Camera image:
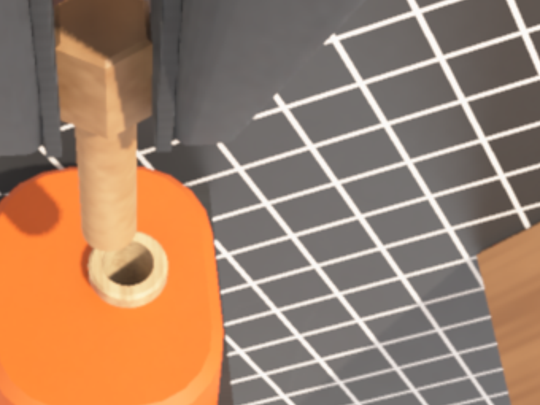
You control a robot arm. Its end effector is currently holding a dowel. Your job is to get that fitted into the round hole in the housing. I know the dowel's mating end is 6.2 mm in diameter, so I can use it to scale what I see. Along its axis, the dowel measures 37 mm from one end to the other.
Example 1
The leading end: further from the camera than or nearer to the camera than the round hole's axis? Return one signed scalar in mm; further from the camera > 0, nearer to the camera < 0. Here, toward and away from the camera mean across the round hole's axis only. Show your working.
Leading end at (108, 227), round hole at (127, 262)
Gap along the axis ≈ 13.9 mm
Pushed straight in, it lands at (110, 287)
Its miss has a component of 24.6 px nearer to the camera
Scale that way ≈ 7.35 px/mm
Offset = 24.6 / 7.35 = 3.3 mm
Answer: -3.3
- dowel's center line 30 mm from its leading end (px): (103, 65)
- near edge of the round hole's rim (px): (128, 286)
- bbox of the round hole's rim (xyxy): [101, 240, 154, 286]
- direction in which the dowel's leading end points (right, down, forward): [0.02, 0.59, 0.81]
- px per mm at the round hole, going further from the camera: 7.3
